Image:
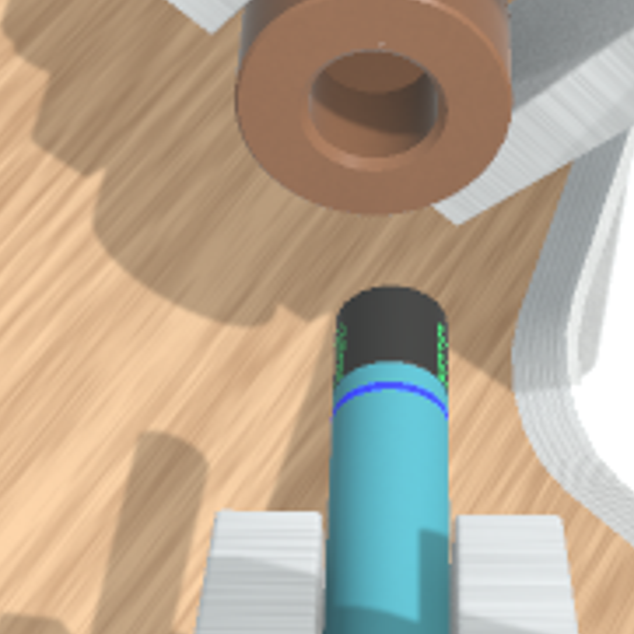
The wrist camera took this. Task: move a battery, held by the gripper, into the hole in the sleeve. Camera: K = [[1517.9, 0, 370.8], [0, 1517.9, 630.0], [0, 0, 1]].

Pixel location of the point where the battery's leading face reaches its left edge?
(338, 321)
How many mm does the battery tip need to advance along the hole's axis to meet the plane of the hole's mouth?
24 mm
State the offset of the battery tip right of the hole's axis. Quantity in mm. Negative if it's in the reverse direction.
2
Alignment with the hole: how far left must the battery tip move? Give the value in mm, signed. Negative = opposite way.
2
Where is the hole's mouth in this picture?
(373, 112)
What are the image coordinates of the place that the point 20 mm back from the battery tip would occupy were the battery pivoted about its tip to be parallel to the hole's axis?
(388, 492)
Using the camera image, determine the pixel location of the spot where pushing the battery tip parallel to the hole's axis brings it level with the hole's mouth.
(394, 149)
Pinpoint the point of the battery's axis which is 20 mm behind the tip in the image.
(388, 492)
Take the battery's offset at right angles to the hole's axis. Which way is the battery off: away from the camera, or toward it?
away
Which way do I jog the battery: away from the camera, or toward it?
toward
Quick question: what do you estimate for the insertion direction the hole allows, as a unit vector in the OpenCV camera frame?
[0.02, -0.85, 0.53]
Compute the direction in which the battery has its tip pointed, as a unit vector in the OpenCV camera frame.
[0.02, -0.85, 0.53]
